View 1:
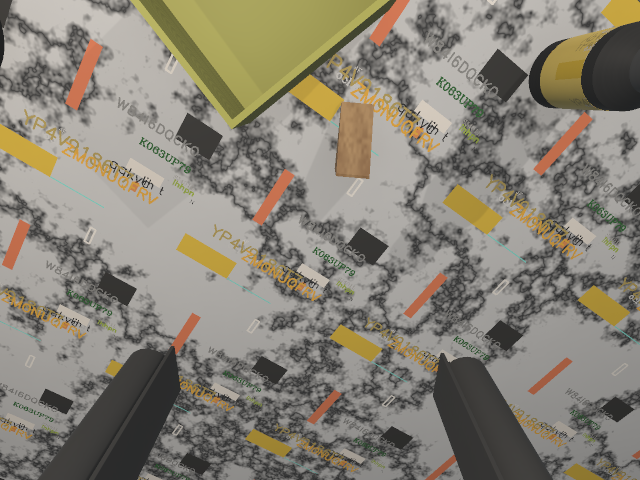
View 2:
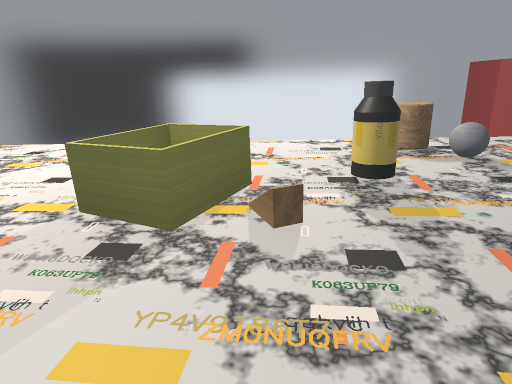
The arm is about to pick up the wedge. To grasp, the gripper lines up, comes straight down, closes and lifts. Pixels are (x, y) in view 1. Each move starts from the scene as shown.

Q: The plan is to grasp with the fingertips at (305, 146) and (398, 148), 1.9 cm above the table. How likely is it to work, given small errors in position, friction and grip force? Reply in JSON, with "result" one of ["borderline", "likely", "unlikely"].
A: {"result": "likely"}

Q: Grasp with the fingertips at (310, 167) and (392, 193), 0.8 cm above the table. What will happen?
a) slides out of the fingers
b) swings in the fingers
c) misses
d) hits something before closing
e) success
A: a

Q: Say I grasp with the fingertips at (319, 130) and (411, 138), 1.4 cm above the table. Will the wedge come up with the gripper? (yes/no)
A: yes
